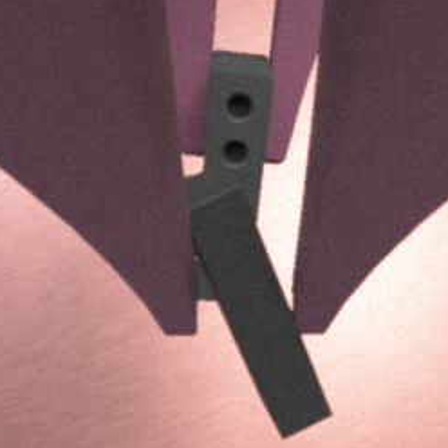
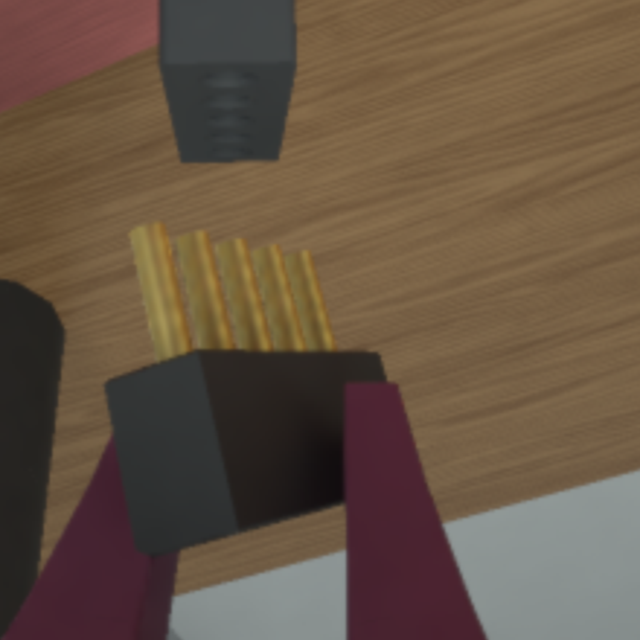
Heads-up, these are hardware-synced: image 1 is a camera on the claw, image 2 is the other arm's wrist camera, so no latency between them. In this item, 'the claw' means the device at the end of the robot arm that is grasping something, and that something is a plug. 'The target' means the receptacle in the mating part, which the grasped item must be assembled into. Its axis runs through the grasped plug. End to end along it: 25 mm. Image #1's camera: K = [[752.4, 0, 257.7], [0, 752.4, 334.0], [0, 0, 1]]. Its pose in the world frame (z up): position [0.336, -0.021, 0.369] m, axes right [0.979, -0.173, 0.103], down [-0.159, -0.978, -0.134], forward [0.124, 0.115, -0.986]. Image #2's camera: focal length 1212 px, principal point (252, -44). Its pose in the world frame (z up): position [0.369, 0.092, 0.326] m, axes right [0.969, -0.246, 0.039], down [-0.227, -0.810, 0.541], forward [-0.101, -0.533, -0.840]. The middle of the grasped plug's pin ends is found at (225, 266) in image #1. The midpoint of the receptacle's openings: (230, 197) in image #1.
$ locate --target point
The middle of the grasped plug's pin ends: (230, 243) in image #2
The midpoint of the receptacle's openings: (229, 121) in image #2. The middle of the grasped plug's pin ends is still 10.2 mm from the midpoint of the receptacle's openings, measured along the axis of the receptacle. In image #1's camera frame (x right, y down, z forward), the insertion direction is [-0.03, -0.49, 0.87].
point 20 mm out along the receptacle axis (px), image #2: (232, 344)
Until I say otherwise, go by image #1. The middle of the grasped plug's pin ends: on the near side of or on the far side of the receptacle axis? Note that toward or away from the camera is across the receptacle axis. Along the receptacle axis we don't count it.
far side
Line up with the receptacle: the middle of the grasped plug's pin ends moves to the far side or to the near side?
near side
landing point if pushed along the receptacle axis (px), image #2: (229, 140)
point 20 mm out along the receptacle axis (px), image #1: (230, 239)
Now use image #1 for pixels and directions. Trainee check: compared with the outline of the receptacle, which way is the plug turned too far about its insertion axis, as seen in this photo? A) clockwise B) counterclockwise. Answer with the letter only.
B
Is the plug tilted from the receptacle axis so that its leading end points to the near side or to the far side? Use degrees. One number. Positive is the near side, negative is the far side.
-5
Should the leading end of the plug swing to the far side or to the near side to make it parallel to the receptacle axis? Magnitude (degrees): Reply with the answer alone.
5° to the near side
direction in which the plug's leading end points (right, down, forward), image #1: [-0.26, -0.41, 0.87]
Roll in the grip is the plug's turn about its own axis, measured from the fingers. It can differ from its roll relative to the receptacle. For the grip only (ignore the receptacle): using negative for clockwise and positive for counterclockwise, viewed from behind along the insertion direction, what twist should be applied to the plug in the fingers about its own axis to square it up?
-22°
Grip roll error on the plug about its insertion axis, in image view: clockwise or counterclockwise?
counterclockwise
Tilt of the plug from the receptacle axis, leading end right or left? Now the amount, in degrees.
13° left
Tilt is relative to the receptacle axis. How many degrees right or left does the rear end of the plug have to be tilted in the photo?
13° left.
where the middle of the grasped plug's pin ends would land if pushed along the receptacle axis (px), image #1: (225, 243)
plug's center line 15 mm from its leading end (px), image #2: (269, 400)
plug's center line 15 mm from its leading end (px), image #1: (246, 298)
